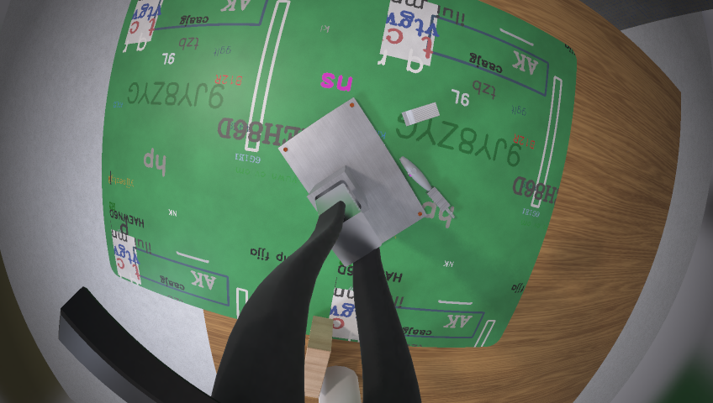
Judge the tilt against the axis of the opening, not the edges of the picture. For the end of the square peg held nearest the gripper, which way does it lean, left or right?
right

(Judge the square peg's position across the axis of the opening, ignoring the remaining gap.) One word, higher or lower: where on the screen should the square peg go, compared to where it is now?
lower

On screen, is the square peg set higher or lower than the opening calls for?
higher

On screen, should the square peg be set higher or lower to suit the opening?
lower

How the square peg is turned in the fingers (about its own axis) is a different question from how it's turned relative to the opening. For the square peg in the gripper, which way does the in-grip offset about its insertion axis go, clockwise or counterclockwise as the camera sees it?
clockwise

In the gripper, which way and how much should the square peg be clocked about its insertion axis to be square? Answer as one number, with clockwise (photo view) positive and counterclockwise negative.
-7°

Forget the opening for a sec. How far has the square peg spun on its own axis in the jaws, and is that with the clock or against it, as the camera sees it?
7 degrees with the clock

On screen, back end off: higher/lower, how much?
Lower, 6°

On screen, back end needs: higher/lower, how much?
Higher, 6°

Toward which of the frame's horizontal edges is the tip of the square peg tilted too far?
Toward the top edge
